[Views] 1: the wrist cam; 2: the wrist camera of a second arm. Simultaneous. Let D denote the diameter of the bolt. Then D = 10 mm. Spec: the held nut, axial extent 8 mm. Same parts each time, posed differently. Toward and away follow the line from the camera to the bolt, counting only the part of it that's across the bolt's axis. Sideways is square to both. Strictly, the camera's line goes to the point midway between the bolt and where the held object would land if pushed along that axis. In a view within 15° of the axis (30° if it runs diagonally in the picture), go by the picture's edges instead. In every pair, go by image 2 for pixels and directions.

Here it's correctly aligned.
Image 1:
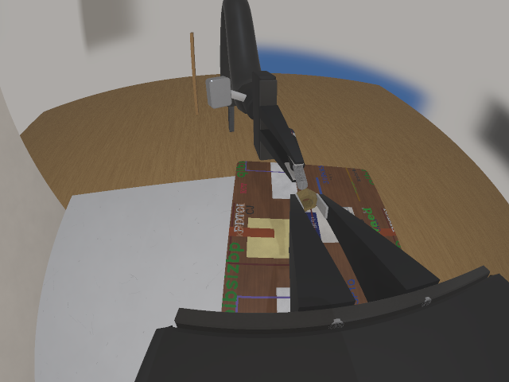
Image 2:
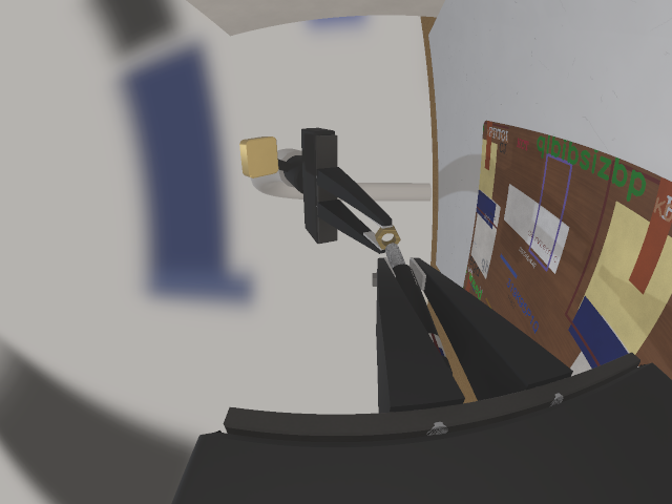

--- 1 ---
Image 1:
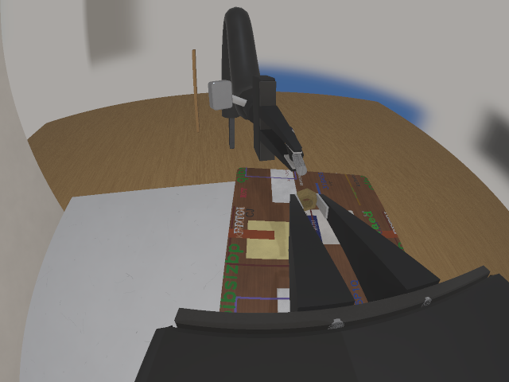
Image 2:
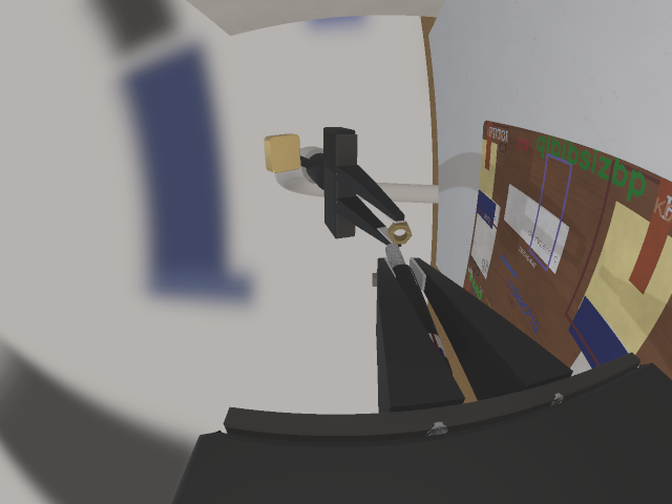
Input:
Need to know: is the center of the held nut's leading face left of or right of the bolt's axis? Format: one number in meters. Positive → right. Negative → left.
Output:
0.0094
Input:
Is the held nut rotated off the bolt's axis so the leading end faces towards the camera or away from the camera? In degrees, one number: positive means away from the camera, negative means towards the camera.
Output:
2
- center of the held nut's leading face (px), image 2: (400, 235)
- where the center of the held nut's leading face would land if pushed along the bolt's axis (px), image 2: (406, 249)

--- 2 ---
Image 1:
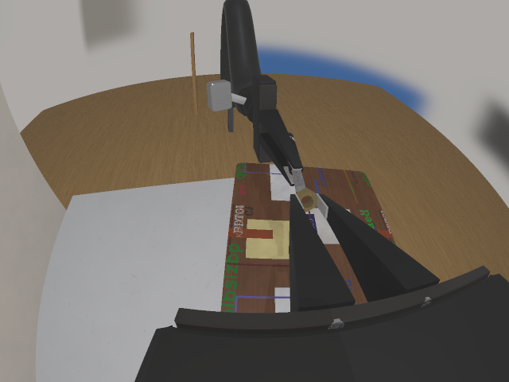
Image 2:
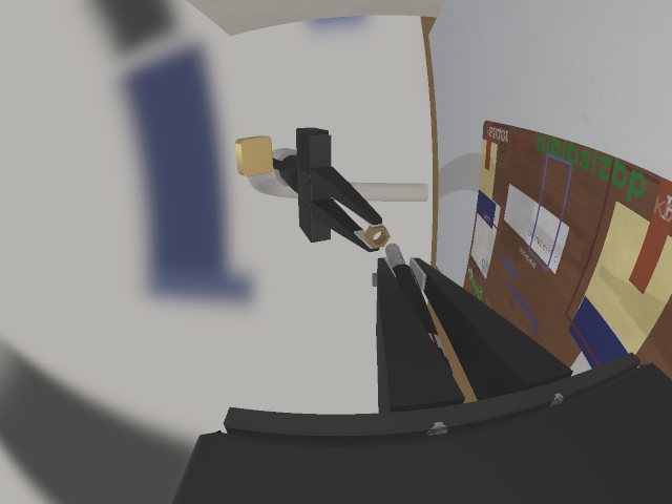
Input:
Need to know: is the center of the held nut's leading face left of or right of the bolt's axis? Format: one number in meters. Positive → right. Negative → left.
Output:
-0.0059
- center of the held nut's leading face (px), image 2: (379, 238)
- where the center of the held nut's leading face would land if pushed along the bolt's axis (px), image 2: (383, 249)

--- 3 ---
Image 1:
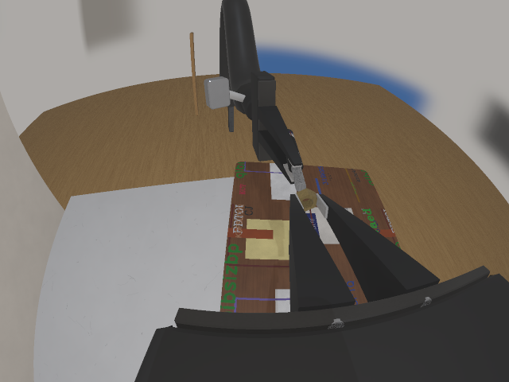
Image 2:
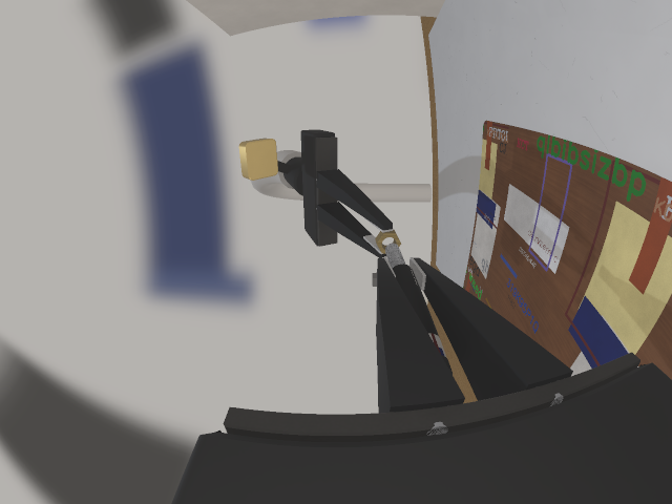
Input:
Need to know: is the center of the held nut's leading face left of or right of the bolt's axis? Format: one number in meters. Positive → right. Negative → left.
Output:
-0.0007
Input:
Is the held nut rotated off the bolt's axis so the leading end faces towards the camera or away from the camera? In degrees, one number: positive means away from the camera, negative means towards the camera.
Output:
-1
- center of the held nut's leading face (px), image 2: (389, 244)
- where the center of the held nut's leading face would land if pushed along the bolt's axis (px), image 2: (391, 251)

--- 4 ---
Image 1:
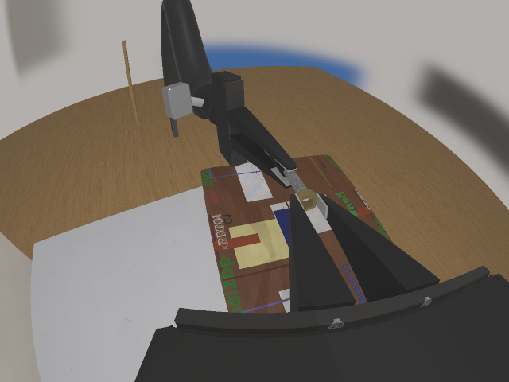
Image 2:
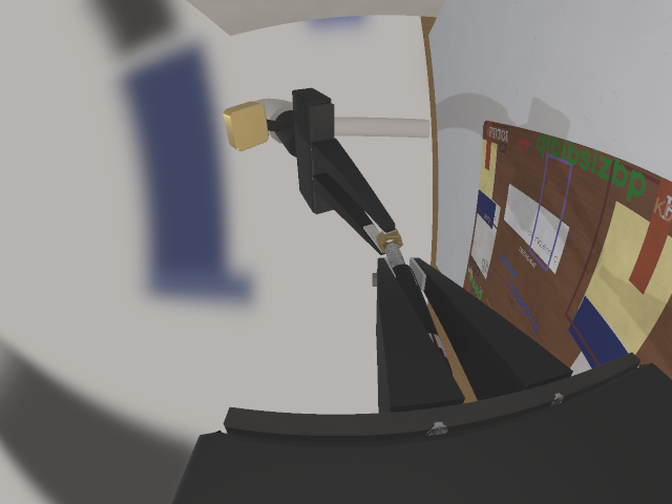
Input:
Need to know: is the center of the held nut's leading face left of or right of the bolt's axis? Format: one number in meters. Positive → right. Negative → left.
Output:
0.0000
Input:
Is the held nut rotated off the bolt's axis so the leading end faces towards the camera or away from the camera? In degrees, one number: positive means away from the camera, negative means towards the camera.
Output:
16
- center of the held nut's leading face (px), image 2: (390, 245)
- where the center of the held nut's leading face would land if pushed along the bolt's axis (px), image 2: (392, 249)
